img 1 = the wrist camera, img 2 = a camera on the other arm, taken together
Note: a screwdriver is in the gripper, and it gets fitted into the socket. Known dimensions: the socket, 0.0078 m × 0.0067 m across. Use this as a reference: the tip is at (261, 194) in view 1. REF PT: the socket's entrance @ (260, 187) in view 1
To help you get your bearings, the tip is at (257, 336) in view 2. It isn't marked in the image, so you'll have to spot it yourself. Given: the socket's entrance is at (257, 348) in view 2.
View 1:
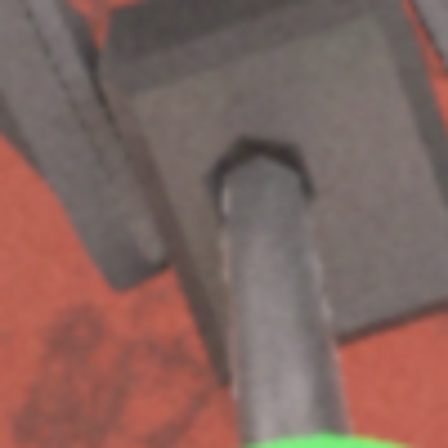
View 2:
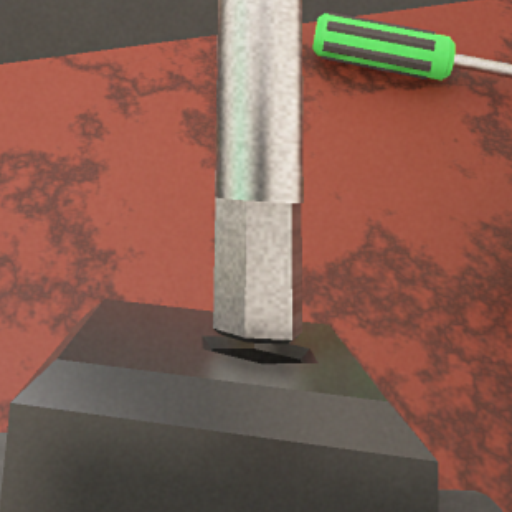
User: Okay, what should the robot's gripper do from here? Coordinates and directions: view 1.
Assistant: Twist the screwdriver 19° counterclockwise, as seen from its rear end. Then push it straight in.
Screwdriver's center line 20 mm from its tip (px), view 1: (273, 284)
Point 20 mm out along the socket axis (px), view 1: (264, 278)
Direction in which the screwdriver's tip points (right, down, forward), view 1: [-0.03, -0.21, 0.98]
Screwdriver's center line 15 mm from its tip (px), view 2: (259, 135)
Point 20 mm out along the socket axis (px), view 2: (266, 83)
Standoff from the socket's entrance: 0.8 mm
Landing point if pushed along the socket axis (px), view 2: (257, 347)
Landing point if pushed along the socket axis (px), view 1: (261, 190)
